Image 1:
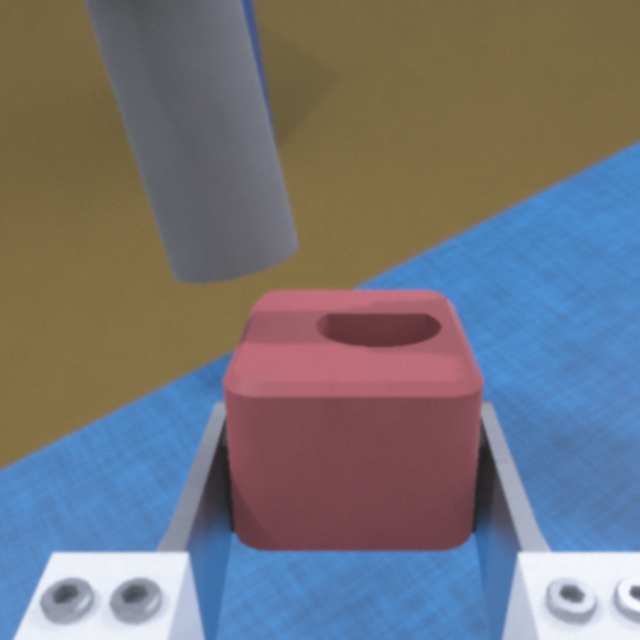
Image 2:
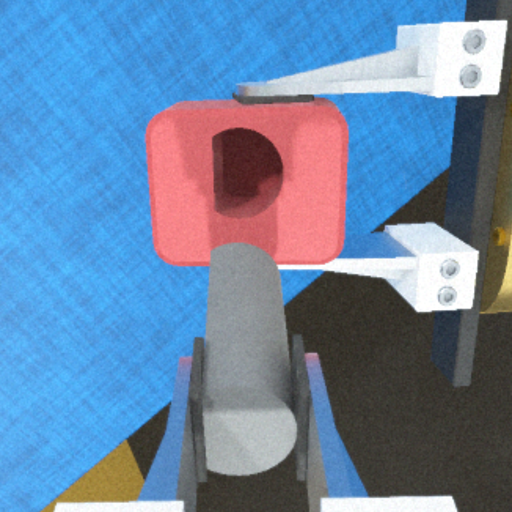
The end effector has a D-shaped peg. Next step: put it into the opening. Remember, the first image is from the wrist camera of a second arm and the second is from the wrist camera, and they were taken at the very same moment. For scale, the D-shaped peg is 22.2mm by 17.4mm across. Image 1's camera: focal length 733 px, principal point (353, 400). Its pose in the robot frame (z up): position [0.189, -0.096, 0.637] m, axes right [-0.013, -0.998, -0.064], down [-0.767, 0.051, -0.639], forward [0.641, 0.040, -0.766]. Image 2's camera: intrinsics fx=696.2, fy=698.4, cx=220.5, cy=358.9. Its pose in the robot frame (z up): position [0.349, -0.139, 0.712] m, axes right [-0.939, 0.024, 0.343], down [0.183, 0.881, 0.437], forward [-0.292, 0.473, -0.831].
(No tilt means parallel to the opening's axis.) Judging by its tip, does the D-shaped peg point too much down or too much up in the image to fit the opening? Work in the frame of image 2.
up

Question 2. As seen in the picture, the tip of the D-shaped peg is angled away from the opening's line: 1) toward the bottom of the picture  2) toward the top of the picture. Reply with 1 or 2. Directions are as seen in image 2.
2

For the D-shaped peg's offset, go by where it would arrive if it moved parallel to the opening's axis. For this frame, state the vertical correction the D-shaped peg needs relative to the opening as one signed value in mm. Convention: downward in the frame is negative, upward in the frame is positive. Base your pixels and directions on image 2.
+24.8 mm

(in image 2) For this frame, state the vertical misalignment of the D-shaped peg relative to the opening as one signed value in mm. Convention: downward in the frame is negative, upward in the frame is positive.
-24.8 mm

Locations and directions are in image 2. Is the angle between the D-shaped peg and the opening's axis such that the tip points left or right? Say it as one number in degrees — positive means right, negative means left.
-4

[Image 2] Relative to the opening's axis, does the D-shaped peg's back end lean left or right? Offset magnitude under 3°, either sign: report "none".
Right

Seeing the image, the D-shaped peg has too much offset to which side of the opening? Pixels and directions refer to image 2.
The right

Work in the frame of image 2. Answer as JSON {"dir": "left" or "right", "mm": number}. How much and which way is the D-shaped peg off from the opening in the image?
{"dir": "right", "mm": 0.6}
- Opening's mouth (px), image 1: (377, 325)
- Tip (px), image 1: (236, 258)
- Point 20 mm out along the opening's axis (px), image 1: (379, 212)
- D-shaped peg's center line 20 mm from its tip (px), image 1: (203, 140)
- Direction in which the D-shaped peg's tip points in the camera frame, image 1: [0.19, 0.86, 0.47]
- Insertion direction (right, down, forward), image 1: [0.00, 0.91, 0.42]
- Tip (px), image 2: (237, 282)
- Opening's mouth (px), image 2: (239, 174)
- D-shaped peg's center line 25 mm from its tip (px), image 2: (237, 336)
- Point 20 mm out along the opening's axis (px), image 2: (233, 189)
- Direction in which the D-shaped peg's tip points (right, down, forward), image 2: [0.02, -0.58, 0.81]
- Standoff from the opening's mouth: 12.0 mm
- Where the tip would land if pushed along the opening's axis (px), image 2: (240, 268)
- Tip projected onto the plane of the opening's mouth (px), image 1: (240, 324)
